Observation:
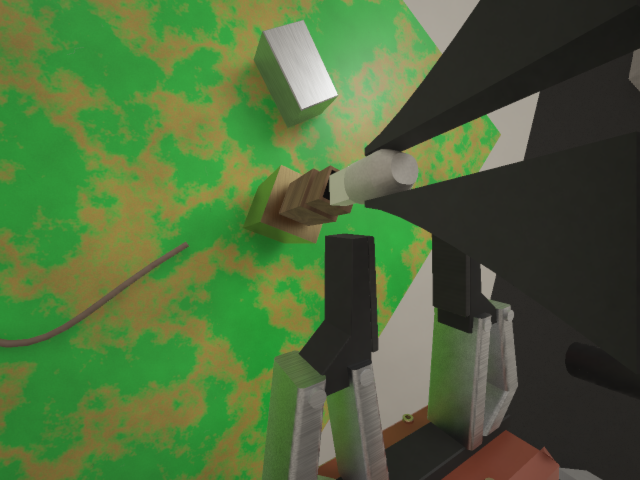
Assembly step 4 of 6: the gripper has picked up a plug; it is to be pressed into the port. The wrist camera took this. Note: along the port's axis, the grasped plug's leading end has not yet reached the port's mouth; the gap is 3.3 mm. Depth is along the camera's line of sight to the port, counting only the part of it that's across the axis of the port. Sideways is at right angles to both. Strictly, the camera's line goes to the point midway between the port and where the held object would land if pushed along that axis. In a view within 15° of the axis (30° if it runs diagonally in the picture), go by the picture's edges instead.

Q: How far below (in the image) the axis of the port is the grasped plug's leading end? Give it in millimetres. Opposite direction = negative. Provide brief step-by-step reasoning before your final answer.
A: Tip at (342, 191), port at (340, 189)
Gap along the axis ≈ 3.3 mm
Pushed straight in, it lands at (339, 192)
Its miss has a component of 2.8 px down in the image
Scale that way ≈ 2.33 px/mm
Offset = 2.8 / 2.33 = 1.2 mm
Final answer: 1.2
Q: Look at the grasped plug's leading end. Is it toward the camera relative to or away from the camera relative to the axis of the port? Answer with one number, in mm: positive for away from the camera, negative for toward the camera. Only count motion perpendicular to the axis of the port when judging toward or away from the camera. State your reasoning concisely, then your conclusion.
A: Tip at (342, 191), port at (340, 189)
Gap along the axis ≈ 3.3 mm
Pushed straight in, it lands at (339, 192)
Its miss has a component of 2.4 px toward the camera
Scale that way ≈ 2.05 px/mm
Offset = 2.4 / 2.05 = 1.2 mm
Final answer: -1.2
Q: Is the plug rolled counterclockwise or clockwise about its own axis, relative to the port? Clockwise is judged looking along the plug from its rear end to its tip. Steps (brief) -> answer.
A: Across its tip, its midline runs from (342, 177) to (342, 206)
Matched to the port, that would run from (346, 178) to (338, 204)
So it's rolled about 20° counterclockwise
Final answer: Counterclockwise
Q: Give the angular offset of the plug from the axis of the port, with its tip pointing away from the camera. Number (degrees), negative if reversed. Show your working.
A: If it were straight, the plug would be seen about 29° from end-on
It's seen about 32° from end-on
Its rear end leans 32 - 29 = 3° away from the camera, so its tip points toward the camera
Final answer: -3
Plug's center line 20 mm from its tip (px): (370, 181)
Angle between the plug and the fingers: 4°
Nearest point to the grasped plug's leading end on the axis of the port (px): (343, 188)
